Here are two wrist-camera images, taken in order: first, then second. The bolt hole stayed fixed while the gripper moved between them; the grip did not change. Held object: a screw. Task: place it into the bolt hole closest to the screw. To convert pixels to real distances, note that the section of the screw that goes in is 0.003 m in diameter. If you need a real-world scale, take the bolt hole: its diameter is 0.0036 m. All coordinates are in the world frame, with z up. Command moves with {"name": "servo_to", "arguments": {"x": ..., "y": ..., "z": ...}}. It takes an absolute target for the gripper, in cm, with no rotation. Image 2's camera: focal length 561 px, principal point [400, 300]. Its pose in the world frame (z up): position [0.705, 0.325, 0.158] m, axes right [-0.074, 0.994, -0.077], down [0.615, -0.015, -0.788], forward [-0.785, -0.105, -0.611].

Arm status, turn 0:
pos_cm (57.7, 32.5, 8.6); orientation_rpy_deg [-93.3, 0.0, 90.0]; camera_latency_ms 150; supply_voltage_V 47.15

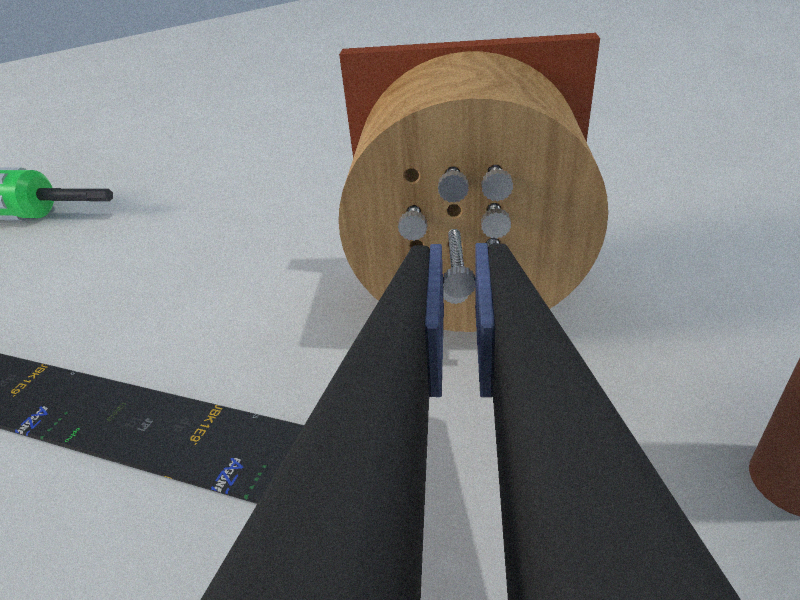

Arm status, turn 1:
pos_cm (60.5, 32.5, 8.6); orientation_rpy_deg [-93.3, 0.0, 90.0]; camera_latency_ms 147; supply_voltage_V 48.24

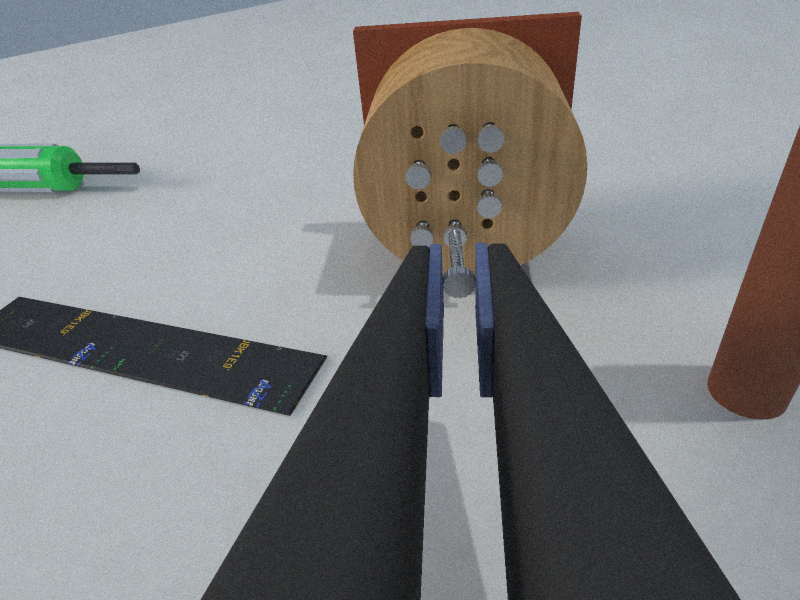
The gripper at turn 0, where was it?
(57.7, 32.5, 8.6)
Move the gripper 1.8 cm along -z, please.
{"name": "servo_to", "arguments": {"x": 60.5, "y": 32.5, "z": 6.8}}
